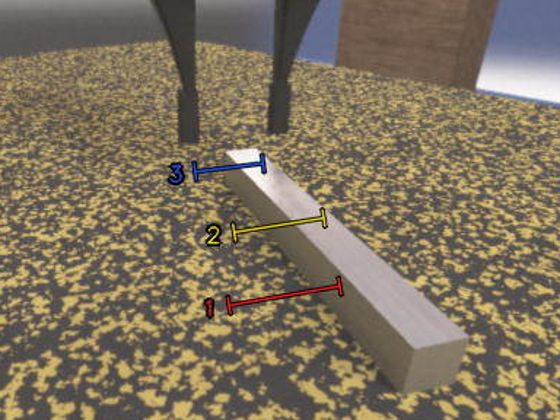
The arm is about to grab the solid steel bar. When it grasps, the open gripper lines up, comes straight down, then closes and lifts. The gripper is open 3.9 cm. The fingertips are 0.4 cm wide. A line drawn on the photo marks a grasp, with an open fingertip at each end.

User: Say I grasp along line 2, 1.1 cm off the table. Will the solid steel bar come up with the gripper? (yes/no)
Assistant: yes
